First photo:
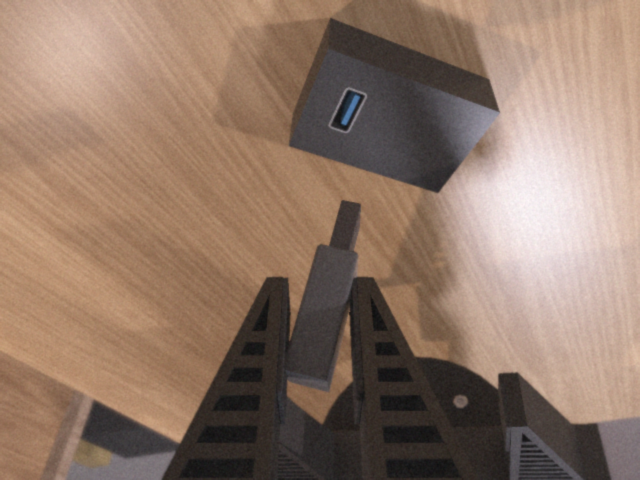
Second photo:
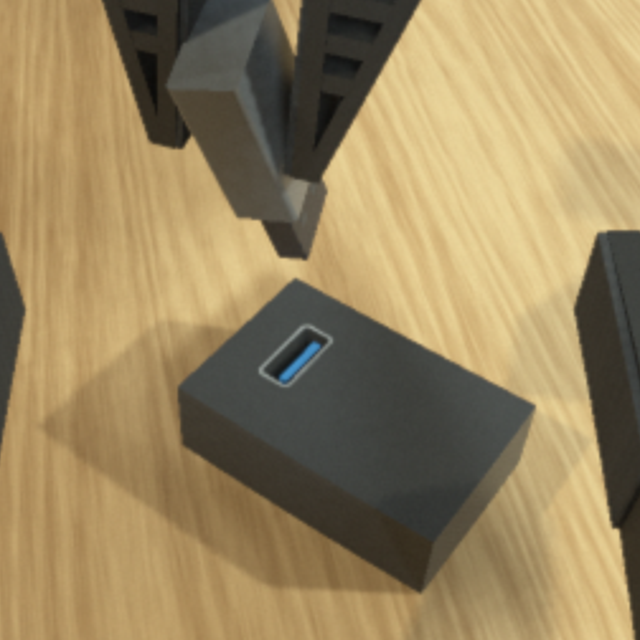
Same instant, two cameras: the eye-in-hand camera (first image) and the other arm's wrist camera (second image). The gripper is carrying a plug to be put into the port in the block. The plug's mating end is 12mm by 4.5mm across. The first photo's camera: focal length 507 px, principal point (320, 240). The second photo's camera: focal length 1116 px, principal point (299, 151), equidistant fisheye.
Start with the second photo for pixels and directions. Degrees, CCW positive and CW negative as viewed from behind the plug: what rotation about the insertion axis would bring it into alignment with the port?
-20°
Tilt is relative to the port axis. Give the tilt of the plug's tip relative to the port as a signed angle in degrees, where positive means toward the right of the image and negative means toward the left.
+16°
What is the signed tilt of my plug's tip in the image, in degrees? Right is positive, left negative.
16°
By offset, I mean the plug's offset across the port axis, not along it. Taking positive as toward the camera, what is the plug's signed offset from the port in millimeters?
+4.5 mm
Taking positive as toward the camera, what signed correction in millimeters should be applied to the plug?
-4.5 mm
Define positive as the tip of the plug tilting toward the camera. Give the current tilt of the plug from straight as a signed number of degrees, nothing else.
-13
